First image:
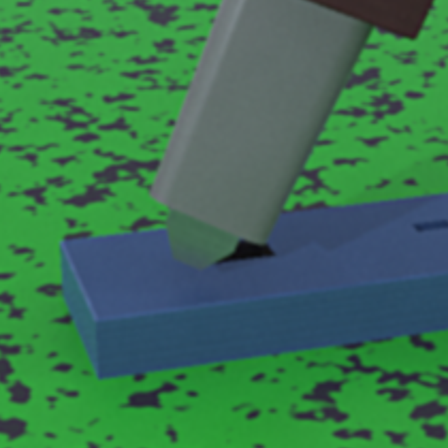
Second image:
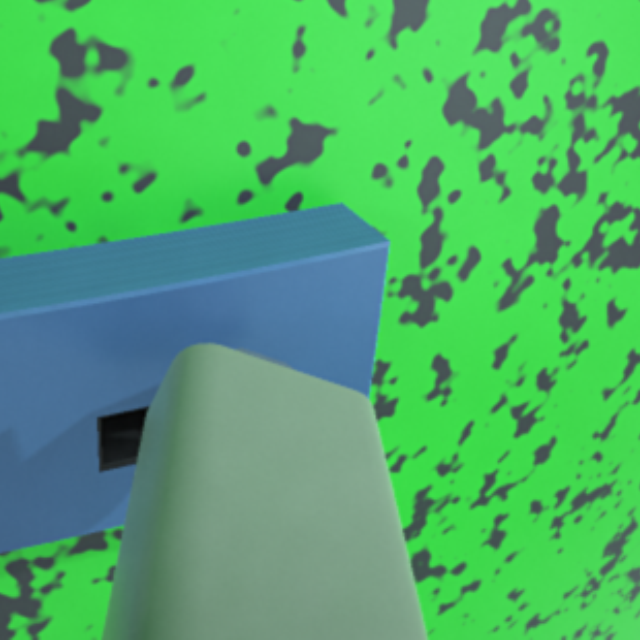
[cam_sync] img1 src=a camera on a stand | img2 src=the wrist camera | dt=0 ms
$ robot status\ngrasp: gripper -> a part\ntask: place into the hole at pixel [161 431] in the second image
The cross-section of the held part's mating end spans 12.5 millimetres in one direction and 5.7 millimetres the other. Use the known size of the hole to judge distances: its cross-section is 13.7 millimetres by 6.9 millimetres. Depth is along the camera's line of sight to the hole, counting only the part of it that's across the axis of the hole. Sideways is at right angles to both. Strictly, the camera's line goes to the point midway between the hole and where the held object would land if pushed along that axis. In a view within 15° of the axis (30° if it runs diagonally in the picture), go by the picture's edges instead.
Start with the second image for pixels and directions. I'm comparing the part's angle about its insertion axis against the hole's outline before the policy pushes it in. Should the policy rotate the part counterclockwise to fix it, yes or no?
Yes.

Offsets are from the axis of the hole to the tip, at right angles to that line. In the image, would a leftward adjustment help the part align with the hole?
Yes

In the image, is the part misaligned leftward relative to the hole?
No

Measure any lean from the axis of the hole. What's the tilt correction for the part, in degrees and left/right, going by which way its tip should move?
23° left

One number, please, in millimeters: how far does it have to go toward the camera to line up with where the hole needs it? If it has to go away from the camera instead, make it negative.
-3 mm

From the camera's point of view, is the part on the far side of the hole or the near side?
The near side

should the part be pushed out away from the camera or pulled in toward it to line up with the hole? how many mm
pushed out away from the camera, 3 mm
